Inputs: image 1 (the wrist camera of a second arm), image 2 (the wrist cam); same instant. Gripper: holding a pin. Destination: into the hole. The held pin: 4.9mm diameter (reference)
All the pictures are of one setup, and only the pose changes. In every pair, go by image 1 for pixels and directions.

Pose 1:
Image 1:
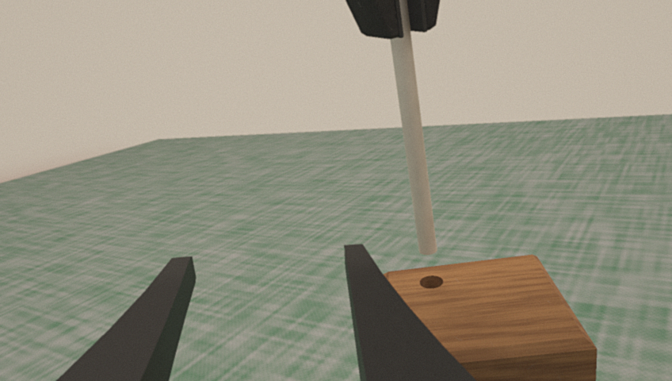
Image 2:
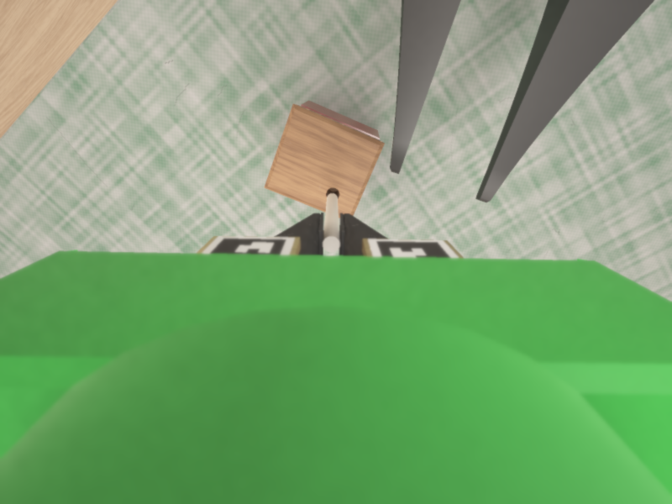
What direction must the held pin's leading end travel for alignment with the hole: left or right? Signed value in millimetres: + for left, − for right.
0.0
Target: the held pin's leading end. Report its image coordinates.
x=428, y=250
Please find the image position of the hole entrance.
x=431, y=281
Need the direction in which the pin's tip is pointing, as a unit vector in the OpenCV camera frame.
[0.18, 0.91, 0.38]

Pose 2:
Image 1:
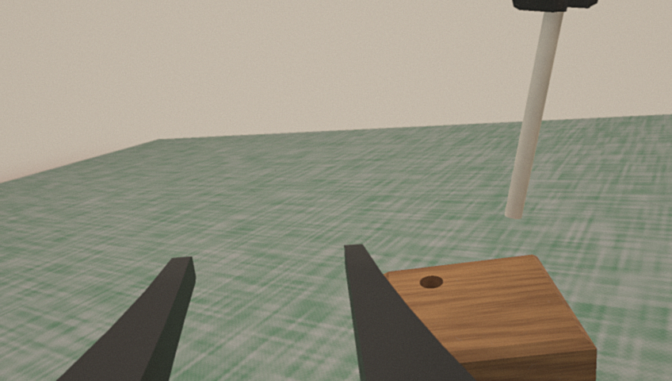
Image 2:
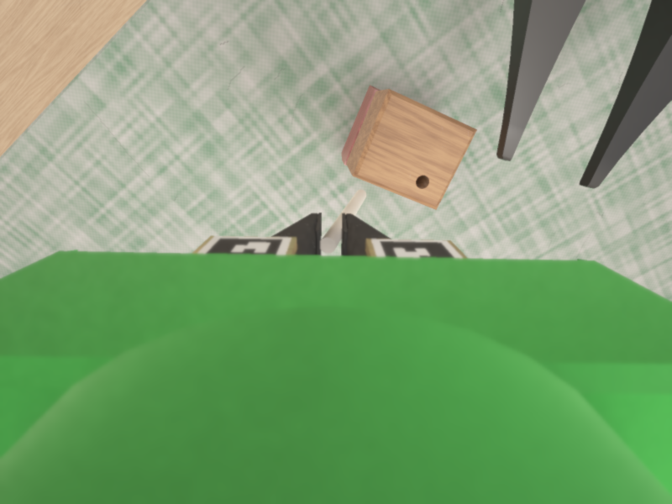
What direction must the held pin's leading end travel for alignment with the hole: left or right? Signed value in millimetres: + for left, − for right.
24.0
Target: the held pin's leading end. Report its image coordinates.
x=513, y=216
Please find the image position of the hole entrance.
x=431, y=281
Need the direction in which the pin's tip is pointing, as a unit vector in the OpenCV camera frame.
[-0.09, 0.95, 0.29]

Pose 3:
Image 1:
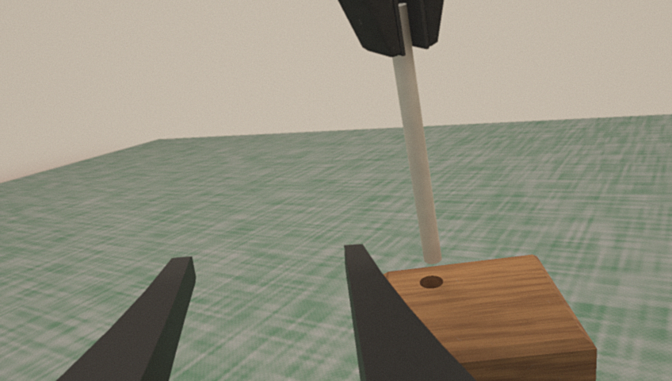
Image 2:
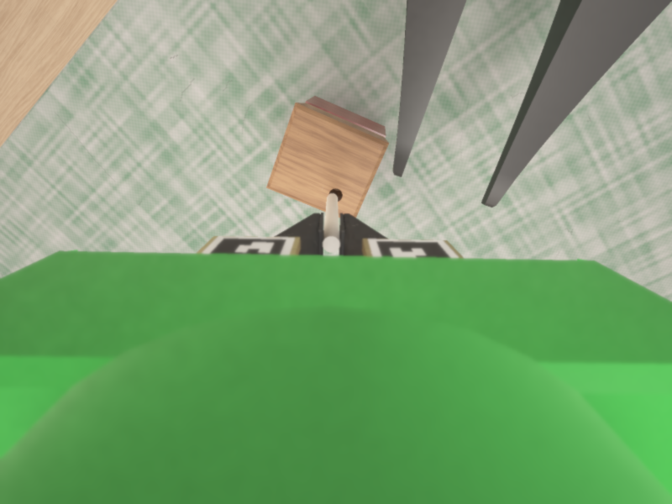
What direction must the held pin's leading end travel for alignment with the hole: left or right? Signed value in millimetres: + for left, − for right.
1.0
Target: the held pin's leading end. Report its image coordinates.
x=432, y=258
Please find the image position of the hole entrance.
x=431, y=281
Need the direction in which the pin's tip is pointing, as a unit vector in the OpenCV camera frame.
[0.20, 0.89, 0.42]

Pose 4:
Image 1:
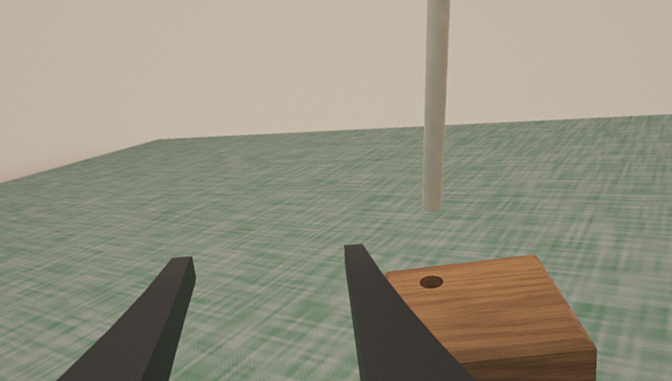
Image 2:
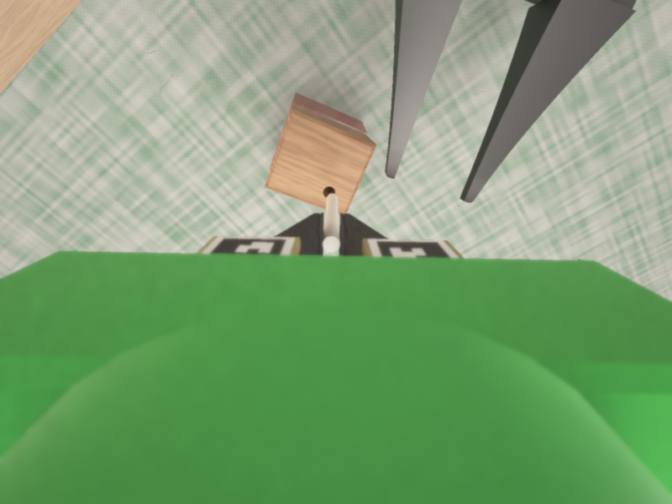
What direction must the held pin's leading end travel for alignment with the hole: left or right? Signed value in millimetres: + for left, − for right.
2.1
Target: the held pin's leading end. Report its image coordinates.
x=431, y=206
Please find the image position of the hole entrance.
x=431, y=281
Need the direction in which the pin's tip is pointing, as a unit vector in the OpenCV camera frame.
[0.05, 0.90, 0.44]

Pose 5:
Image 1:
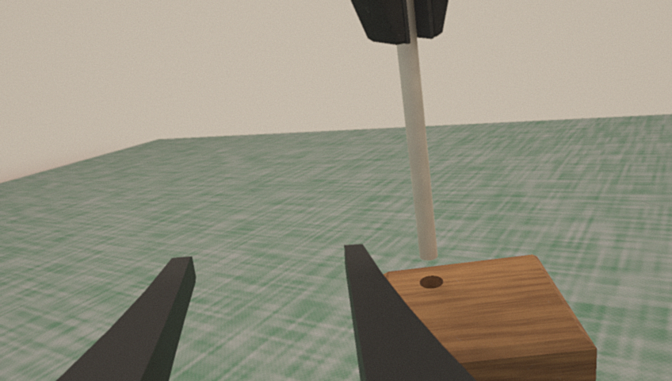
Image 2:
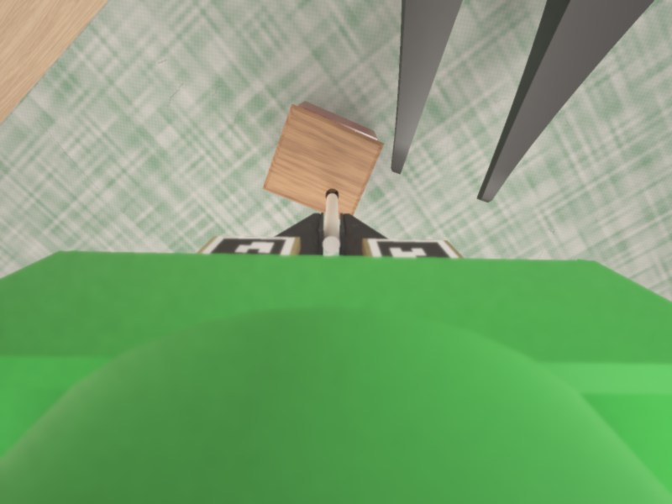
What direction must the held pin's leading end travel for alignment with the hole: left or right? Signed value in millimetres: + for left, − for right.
0.0
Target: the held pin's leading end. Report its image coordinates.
x=428, y=255
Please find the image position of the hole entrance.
x=431, y=281
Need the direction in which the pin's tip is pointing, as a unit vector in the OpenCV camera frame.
[0.15, 0.92, 0.37]
